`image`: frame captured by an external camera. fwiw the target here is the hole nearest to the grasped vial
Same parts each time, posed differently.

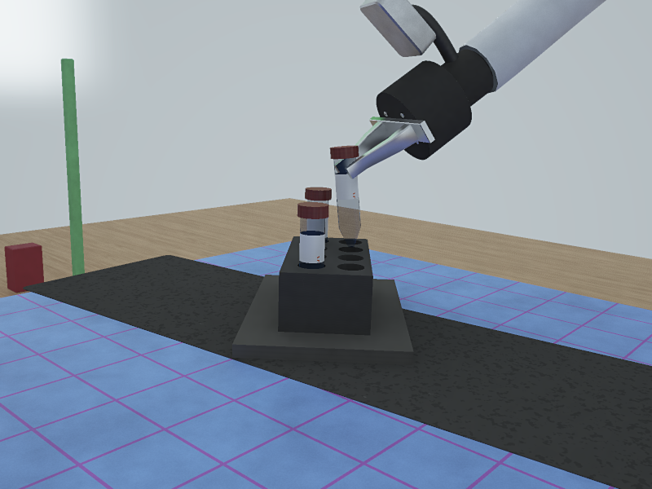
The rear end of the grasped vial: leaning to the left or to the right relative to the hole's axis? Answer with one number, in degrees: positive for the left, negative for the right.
6
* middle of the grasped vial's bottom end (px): (351, 246)

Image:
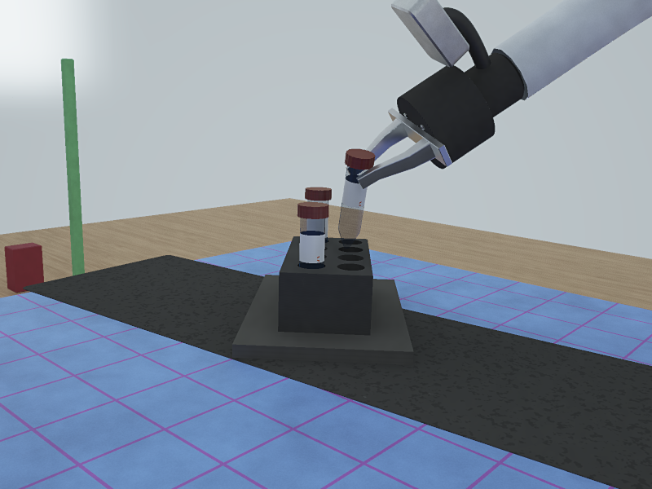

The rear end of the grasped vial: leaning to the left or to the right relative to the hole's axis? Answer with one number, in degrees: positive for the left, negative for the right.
-6
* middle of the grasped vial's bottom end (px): (346, 247)

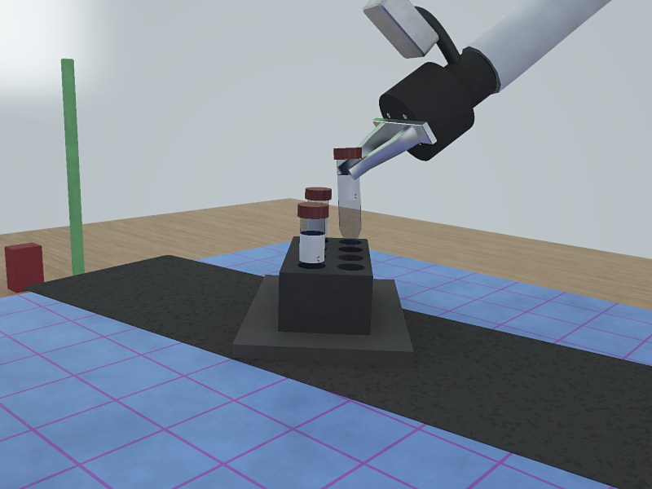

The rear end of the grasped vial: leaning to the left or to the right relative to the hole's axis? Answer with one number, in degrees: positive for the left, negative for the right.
4
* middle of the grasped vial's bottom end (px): (351, 248)

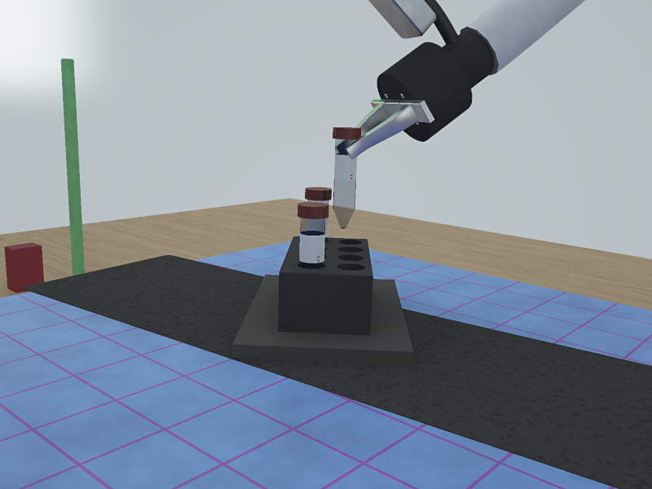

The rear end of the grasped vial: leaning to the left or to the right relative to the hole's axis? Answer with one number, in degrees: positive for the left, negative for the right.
0
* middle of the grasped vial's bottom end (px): (343, 228)
